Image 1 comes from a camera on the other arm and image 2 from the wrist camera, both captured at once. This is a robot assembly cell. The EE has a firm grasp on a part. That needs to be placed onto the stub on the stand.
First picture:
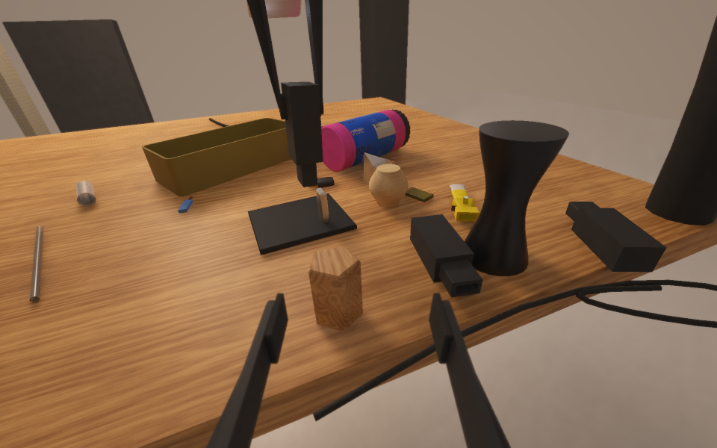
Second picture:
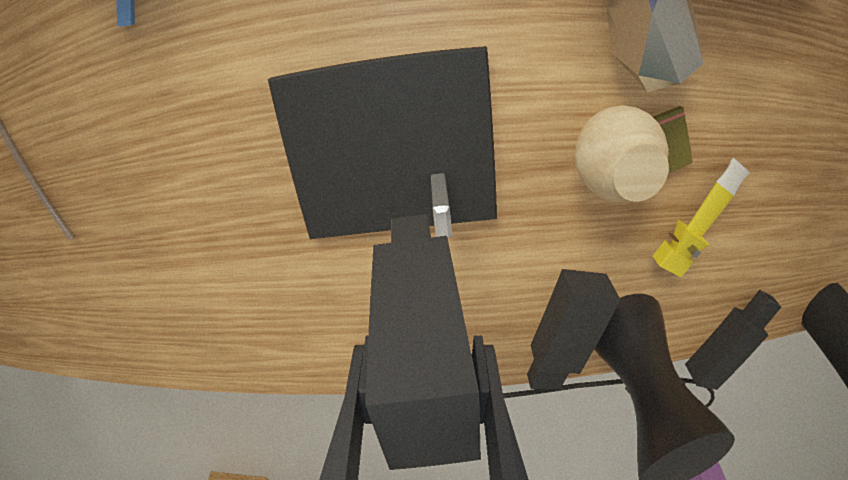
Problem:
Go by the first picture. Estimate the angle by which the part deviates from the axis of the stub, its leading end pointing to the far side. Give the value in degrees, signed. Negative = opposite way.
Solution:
-1

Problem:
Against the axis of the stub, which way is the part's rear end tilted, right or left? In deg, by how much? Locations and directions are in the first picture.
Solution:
3 degrees right

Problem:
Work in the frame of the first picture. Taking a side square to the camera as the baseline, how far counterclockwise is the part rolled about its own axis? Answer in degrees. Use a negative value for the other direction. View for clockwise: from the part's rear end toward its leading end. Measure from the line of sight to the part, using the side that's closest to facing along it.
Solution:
+14

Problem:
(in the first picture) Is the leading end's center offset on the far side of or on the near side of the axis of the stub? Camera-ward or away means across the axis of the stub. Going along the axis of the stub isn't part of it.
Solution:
Near side

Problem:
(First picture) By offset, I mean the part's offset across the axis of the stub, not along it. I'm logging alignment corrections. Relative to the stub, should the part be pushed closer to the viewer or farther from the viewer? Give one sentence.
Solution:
It should be pushed farther from the viewer.

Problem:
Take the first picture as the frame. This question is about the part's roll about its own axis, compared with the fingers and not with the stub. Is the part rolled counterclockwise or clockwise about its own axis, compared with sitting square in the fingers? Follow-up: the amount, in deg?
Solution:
6 degrees counterclockwise

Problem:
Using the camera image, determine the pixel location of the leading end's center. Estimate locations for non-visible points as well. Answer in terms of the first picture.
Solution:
x=307, y=182

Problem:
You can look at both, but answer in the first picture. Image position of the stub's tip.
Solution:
x=320, y=190

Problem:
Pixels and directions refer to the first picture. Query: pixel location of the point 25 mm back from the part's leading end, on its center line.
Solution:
x=305, y=155

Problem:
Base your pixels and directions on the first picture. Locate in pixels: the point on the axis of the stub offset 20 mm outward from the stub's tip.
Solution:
x=318, y=170

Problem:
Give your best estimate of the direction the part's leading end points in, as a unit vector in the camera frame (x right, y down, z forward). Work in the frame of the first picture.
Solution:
[0.00, 0.87, 0.49]

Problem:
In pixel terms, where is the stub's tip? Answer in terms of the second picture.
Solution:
x=442, y=224

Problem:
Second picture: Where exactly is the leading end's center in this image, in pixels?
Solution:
x=412, y=241

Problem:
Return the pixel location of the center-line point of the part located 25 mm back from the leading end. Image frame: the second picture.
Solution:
x=416, y=283

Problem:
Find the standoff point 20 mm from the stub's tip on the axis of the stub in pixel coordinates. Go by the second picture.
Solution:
x=445, y=254

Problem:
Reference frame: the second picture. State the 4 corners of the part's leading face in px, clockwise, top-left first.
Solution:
x=390, y=218, x=427, y=213, x=433, y=262, x=399, y=267

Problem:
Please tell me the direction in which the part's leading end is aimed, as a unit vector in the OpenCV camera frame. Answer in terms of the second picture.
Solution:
[-0.06, -0.53, 0.85]

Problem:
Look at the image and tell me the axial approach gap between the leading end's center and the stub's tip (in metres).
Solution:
0.0104

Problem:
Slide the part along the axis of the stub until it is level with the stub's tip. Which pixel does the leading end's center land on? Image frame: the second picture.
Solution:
x=413, y=226

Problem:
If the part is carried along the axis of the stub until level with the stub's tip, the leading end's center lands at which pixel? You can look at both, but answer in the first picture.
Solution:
x=308, y=192
